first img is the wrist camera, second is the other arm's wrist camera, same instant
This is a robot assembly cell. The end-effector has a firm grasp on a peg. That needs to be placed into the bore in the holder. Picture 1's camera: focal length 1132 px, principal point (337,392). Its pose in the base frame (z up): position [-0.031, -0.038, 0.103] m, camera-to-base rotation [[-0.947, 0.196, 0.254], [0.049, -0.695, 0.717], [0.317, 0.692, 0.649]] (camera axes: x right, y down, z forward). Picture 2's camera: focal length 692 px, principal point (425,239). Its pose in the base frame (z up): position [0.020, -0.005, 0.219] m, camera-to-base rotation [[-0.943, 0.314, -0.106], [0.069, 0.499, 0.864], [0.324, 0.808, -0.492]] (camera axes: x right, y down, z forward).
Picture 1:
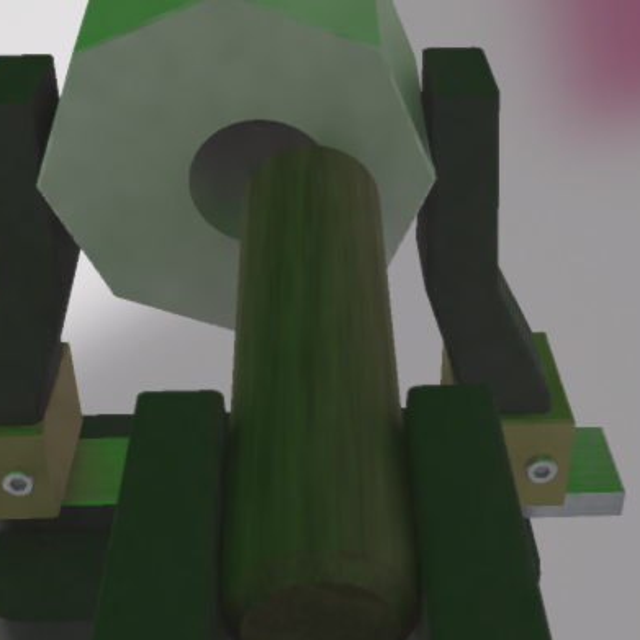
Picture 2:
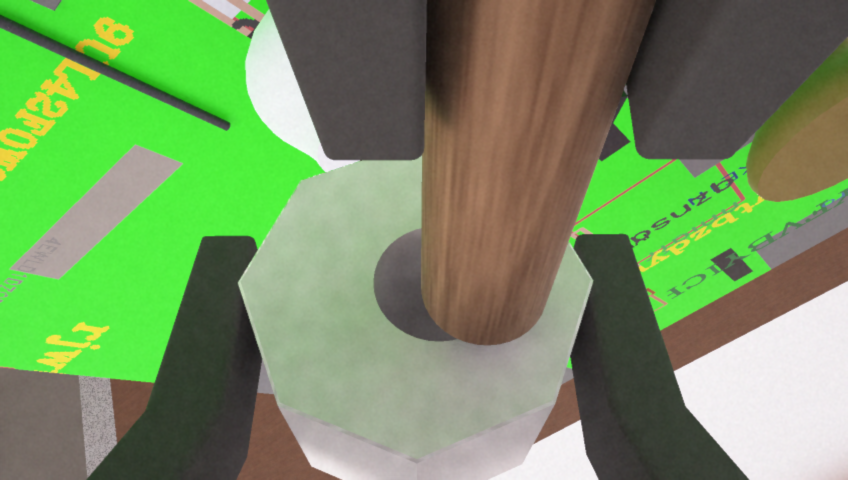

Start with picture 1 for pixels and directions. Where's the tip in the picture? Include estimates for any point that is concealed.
(311,197)

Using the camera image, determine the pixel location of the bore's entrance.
(261,184)

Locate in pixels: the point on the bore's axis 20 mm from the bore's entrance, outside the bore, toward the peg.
(258,279)

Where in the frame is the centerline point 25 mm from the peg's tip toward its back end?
(313,320)

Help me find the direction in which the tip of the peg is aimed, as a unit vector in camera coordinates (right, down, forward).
[-0.03, -0.68, 0.73]

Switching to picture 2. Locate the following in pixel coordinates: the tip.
(483,292)

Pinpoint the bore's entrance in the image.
(438,281)

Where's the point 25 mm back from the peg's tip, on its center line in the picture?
(501,190)

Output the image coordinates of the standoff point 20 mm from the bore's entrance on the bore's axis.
(442,202)

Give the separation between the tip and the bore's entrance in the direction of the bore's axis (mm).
0

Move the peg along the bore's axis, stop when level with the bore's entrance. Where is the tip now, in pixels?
(482,293)

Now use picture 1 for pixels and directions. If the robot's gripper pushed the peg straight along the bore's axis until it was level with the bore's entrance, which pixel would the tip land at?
(311,196)

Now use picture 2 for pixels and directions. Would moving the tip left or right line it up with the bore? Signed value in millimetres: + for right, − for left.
-7

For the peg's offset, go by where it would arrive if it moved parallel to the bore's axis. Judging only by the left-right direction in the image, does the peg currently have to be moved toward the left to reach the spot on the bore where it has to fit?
Yes

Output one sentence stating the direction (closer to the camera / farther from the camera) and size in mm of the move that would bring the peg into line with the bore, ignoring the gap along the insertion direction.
Move it 1 mm farther from the camera.

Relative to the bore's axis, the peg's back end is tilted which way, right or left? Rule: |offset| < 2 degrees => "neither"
neither

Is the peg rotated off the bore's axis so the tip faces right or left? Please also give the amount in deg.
0.0 degrees
